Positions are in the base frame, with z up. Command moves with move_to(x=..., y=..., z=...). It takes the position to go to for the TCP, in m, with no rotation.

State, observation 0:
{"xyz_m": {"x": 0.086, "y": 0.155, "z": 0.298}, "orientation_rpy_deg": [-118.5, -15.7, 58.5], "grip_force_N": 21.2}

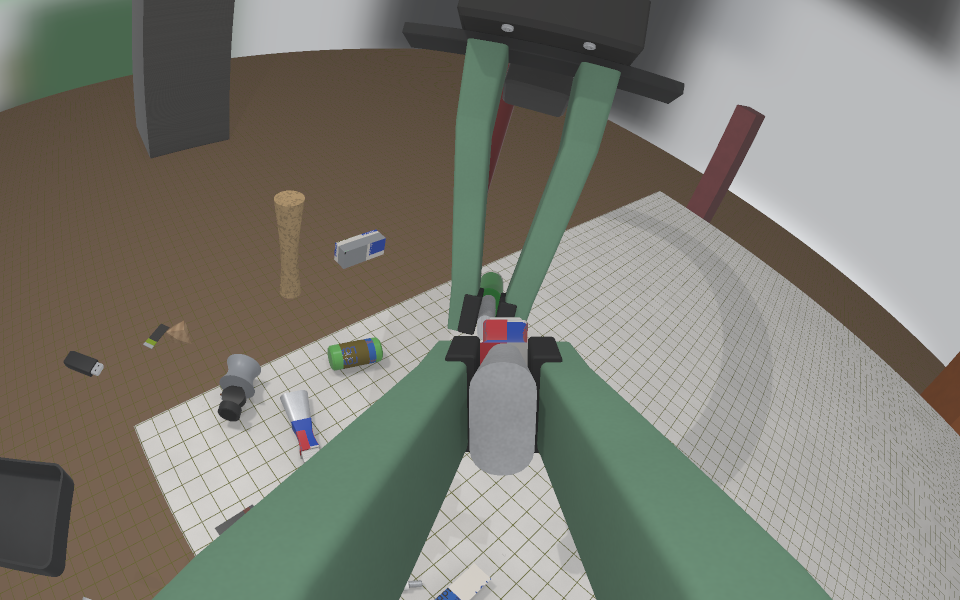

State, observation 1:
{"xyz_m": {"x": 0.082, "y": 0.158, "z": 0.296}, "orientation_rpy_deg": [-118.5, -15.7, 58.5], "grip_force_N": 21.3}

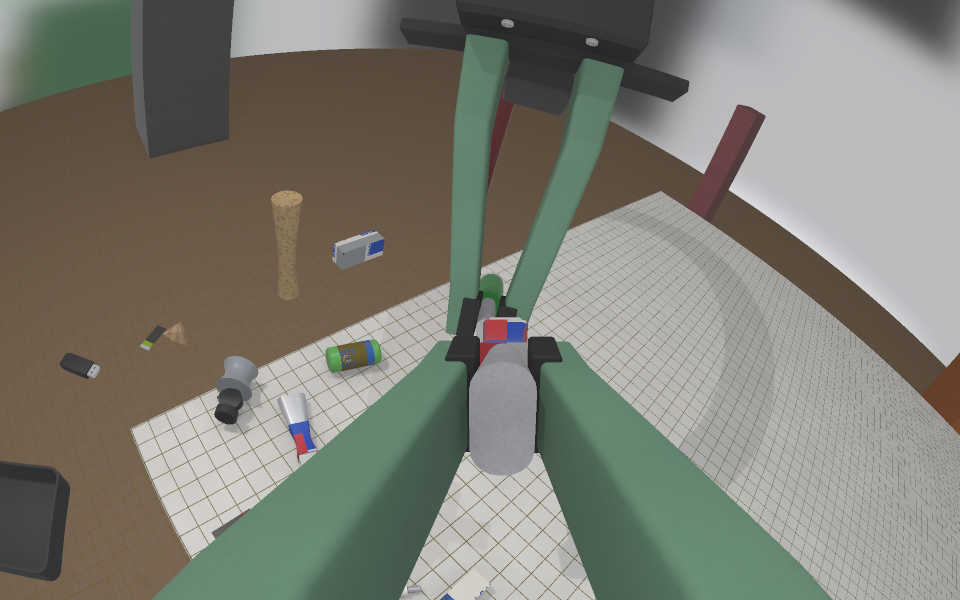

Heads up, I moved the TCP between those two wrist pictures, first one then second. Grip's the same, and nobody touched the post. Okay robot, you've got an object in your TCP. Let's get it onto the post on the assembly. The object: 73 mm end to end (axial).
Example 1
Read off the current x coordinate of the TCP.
0.082 m
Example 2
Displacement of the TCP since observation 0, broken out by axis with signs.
{"x": -0.004, "y": 0.003, "z": -0.002}
